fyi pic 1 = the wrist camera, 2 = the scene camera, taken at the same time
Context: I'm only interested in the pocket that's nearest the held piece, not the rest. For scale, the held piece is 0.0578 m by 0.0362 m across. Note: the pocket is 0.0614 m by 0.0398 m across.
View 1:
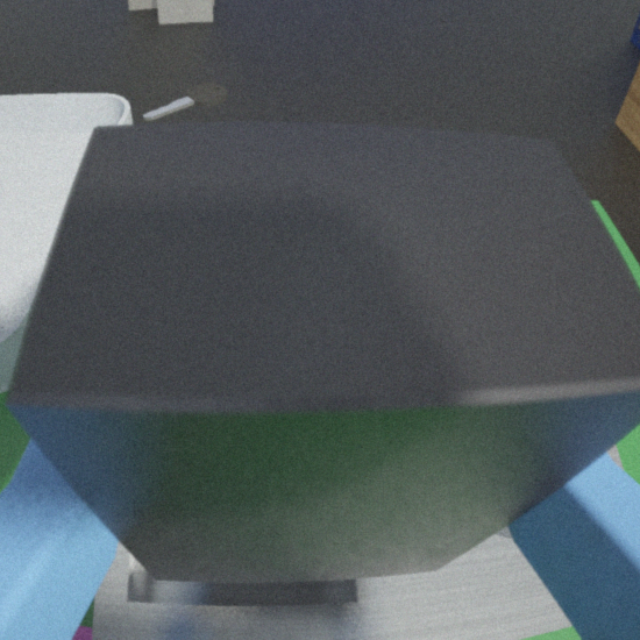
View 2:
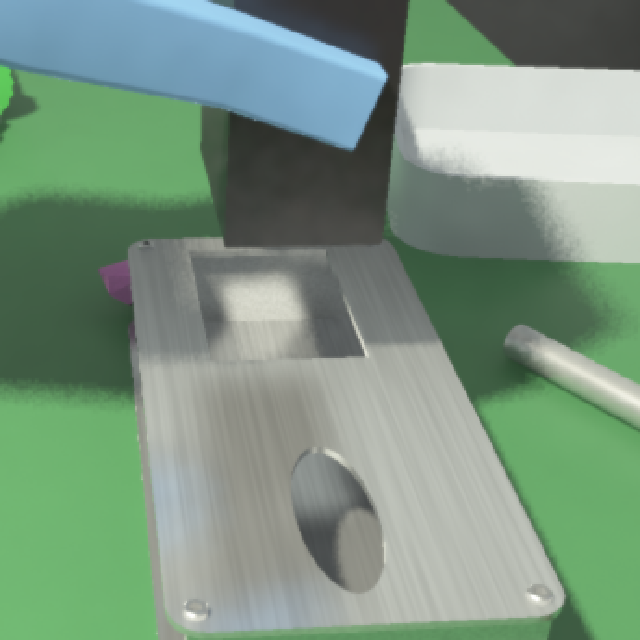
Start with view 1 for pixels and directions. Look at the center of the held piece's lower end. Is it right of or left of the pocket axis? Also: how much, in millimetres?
11.6 mm right
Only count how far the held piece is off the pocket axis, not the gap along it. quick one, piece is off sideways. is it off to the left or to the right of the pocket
to the right
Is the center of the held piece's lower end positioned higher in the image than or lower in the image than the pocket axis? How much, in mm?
0.7 mm lower
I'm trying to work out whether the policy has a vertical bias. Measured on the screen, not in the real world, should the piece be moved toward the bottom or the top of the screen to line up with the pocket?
Top
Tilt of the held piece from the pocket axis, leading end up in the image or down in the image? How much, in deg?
0.0 degrees
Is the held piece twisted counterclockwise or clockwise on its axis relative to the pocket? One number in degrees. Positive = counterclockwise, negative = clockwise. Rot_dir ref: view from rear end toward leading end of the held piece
0.0
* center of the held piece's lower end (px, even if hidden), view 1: (295, 501)
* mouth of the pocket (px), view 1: (242, 536)
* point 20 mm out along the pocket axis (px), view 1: (241, 517)
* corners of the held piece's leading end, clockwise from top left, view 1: (170, 429), (409, 425), (430, 568), (160, 577)
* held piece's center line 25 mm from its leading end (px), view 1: (307, 458)
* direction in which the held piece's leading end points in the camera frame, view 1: [0.00, 0.64, 0.77]
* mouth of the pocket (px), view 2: (273, 300)
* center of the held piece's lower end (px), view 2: (284, 196)
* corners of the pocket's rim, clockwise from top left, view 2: (189, 251), (326, 249), (369, 356), (210, 361)
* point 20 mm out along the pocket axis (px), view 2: (277, 232)
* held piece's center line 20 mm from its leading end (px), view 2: (290, 117)
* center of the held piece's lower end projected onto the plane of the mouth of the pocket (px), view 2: (276, 321)
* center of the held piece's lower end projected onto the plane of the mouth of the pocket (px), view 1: (284, 538)
